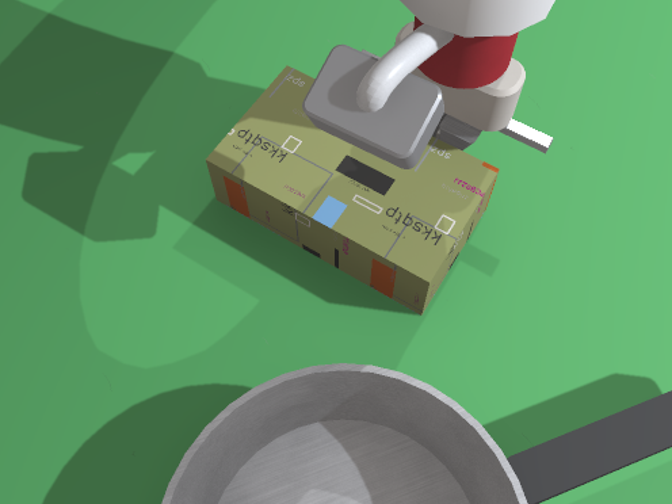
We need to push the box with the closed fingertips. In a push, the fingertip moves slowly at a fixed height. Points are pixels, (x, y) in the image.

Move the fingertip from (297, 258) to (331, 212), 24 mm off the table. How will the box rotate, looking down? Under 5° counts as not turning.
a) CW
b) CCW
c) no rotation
c
